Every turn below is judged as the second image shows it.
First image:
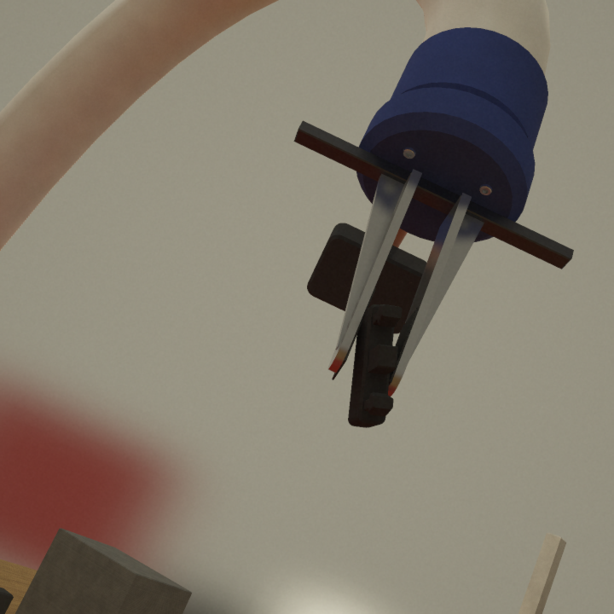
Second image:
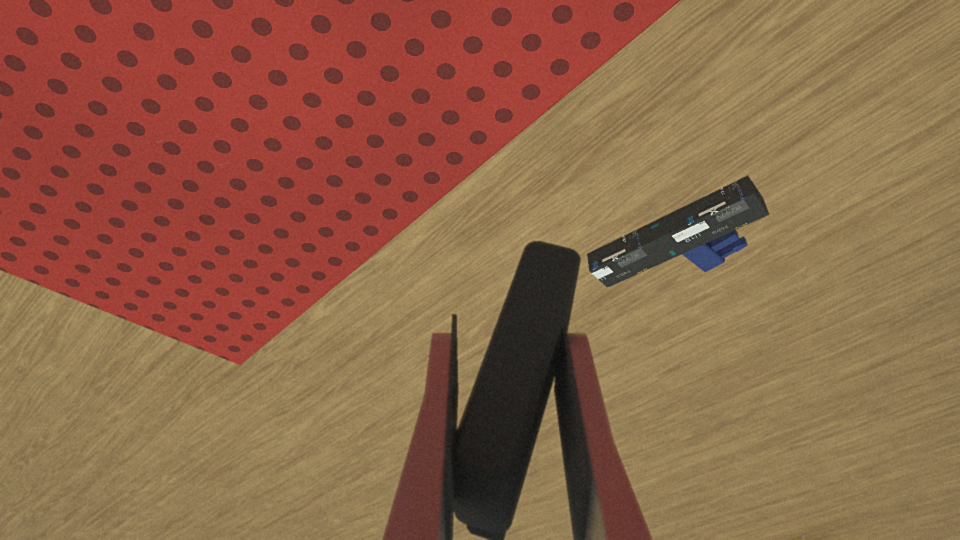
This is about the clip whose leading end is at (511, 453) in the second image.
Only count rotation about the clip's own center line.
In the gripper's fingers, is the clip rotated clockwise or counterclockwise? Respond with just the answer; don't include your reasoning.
clockwise
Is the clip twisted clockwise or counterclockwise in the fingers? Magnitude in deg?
clockwise, 18°
